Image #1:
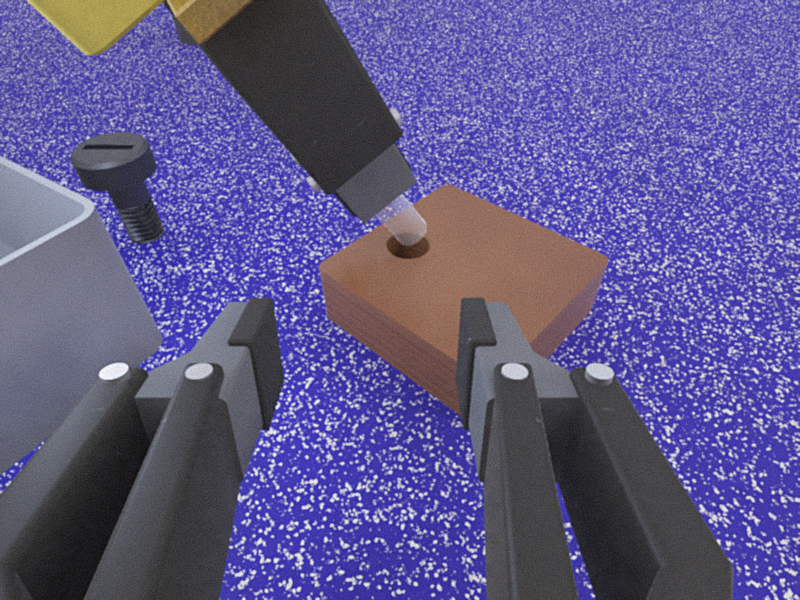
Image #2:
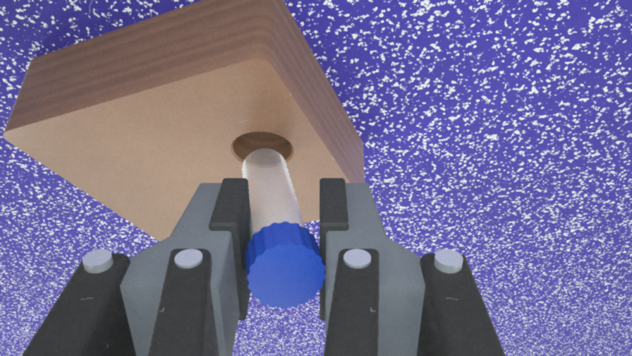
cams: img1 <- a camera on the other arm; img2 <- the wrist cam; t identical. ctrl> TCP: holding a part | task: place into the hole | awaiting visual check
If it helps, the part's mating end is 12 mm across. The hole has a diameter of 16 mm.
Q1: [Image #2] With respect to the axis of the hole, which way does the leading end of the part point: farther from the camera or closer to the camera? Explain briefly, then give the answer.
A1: If it were straight, the part would be seen about 57° from end-on
It's seen about 25° from end-on
Its tail end leans 57 - 25 = 32° closer to the camera, so its leading end points farther from the camera
Final answer: farther
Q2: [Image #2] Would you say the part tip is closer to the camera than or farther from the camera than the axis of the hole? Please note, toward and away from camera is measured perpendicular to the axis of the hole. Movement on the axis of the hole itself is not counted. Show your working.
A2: Image #2: leading end at (264, 167), hole at (262, 150)
Image #1: leading end at (414, 234), hole at (408, 244)
Let g be the gap along the axis, d the offset away from image #2's camera, and s the offset to the right in image #2
s ≈ 0.8 mm
In image #2 it looks 4.6 mm out along the axis: 0.82 g + 0.57 d = 4.6
In image #1 it looks 2.2 mm across the axis (right is positive): 0.94 d - 0.33 s = 2.2
Solving: g = 3.8 mm, d = 2.6 mm
Final answer: farther
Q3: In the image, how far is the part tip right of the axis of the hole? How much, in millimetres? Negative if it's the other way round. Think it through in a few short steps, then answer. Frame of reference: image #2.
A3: Leading end at (264, 167), hole at (262, 150)
Gap along the axis ≈ 3.7 mm
Pushed straight in, it lands at (264, 156)
Its miss has a component of 2.8 px right
Scale that way ≈ 3.69 px/mm
Offset = 2.8 / 3.69 = 0.8 mm
Final answer: 0.8
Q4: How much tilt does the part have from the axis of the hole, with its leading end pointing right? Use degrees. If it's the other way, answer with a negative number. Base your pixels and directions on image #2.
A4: -6
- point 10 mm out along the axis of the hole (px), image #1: (408, 222)
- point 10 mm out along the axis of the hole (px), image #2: (260, 182)
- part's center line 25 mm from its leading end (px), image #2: (273, 212)
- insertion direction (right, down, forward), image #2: [0.00, -0.85, 0.52]
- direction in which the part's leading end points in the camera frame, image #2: [-0.18, -0.44, 0.88]
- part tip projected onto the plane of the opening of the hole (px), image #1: (414, 241)
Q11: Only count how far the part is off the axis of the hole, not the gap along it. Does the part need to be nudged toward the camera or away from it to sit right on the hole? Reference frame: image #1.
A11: Toward it
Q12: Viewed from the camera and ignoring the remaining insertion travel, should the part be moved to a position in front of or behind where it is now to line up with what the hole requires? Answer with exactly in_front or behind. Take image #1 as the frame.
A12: in_front
